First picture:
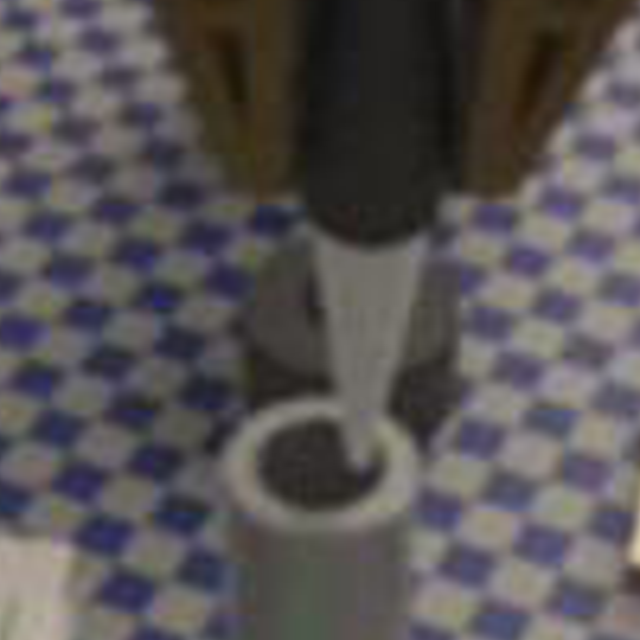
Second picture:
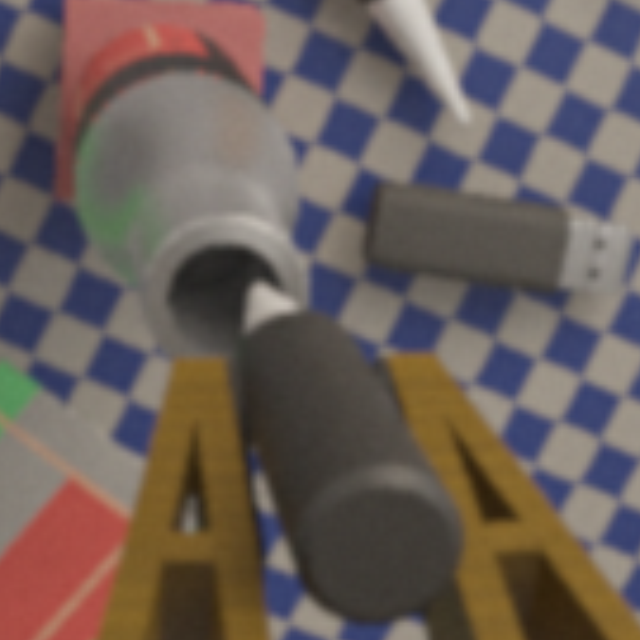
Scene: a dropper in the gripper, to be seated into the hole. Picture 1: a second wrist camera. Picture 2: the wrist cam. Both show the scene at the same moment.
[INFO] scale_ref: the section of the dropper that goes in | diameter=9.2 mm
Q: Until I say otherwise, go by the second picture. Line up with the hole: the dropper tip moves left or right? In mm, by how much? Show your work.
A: Tip at (259, 294), hole at (225, 298)
Gap along the axis ≈ 0.2 mm
Pushed straight in, it lands at (259, 294)
Its miss has a component of 33.6 px right
Scale that way ≈ 10.35 px/mm
Offset = 33.6 / 10.35 = 3.2 mm
Answer: 3.2 mm left
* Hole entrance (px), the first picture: (320, 463)
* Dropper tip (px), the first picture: (359, 459)
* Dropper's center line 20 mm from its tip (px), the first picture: (368, 275)
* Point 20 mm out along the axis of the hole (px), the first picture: (322, 280)
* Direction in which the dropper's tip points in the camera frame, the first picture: [-0.01, 0.77, 0.64]
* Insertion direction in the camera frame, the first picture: [0.01, 0.77, 0.64]
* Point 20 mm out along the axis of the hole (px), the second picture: (244, 353)
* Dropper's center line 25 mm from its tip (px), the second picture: (293, 365)
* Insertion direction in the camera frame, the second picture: [0.01, -0.08, 1.00]
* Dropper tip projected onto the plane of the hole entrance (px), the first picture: (359, 460)
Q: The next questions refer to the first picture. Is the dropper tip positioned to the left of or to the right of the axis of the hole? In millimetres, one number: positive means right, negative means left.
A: 3.2
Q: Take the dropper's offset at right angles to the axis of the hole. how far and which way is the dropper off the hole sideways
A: 3.2 mm right
